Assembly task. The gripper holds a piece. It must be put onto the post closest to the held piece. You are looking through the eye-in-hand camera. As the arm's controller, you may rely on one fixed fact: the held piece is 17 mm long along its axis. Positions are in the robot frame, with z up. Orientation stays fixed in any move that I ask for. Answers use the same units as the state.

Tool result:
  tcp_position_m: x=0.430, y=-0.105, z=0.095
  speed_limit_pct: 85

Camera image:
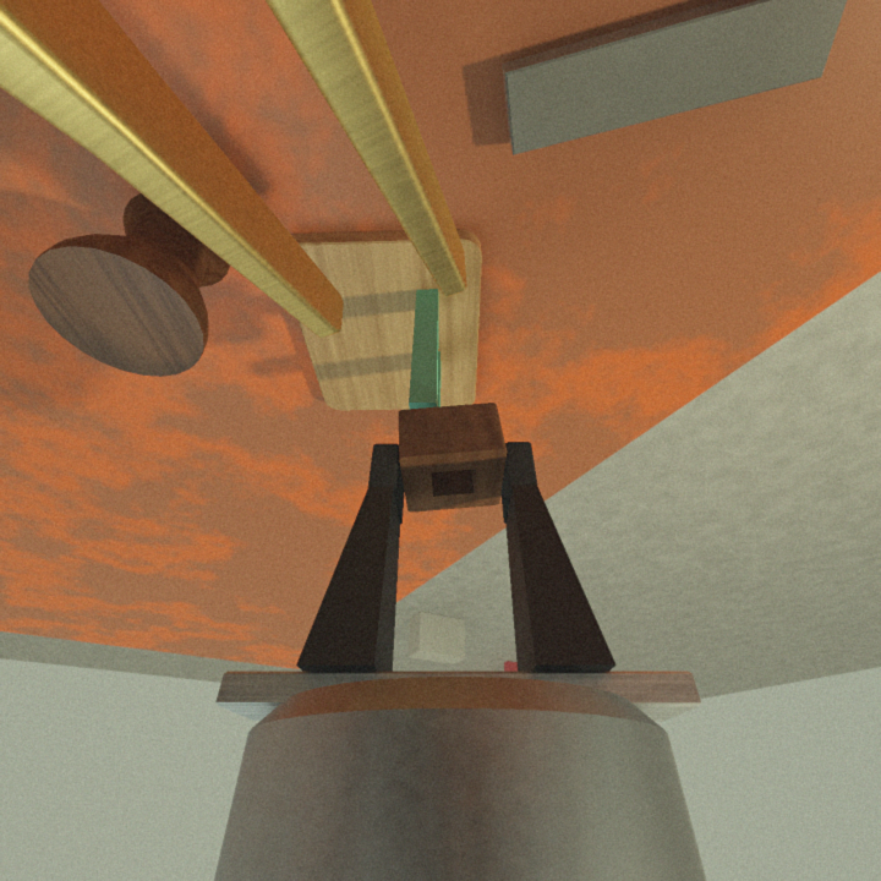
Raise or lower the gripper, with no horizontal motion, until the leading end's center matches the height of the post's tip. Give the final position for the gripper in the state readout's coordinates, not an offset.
x=0.430, y=-0.105, z=0.084

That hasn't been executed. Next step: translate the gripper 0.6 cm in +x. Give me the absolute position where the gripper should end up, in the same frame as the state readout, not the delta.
x=0.436, y=-0.105, z=0.095
